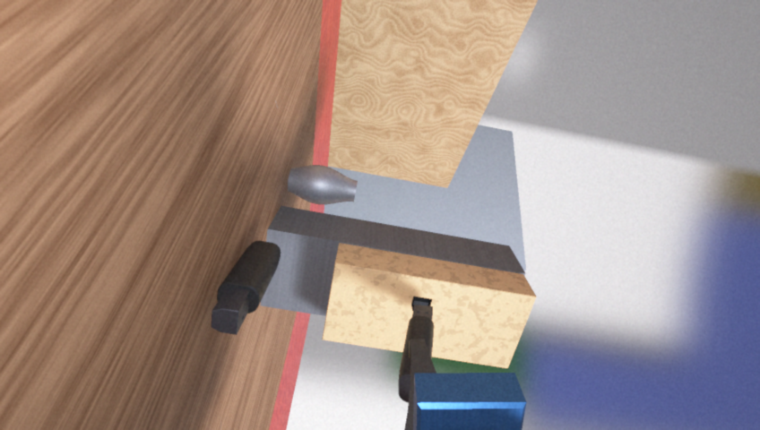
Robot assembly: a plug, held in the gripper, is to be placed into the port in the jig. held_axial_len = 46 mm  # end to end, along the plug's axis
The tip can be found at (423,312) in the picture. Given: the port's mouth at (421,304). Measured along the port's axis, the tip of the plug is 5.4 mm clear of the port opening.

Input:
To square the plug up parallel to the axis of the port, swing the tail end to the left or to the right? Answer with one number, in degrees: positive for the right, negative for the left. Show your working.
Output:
Tip at (423,312)
10 mm back along its center line: (421,326)
If it were straight, that would be at (425,327)
The difference has a component of 3.8 px to the left
At about 2.46 px/mm, that's 3.8 / 2.46 = 1.5 mm
Its tail end leans asin(1.5 / 10) = 9° that way, so its tip points to the right
Answer: 9

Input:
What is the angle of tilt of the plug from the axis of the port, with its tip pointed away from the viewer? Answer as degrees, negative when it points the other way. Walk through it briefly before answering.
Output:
If it were straight, the plug would be seen about 37° from end-on
It's seen about 33° from end-on
Its tail end leans 37 - 33 = 4° toward the viewer, so its tip points away from the viewer
Answer: 4

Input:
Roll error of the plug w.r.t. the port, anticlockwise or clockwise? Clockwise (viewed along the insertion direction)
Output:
anticlockwise

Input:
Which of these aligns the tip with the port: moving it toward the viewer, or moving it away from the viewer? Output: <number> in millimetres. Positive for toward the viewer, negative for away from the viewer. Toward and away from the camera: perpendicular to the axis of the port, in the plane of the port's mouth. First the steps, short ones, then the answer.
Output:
Tip at (423,312), port at (421,304)
Gap along the axis ≈ 5.4 mm
Pushed straight in, it lands at (422,305)
Its miss has a component of 0.4 px away from the viewer
Scale that way ≈ 1.88 px/mm
Offset = 0.4 / 1.88 = 0.2 mm
Answer: 0.2
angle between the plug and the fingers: 10°
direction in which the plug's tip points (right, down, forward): [0.17, -0.34, 0.93]
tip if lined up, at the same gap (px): (422,312)
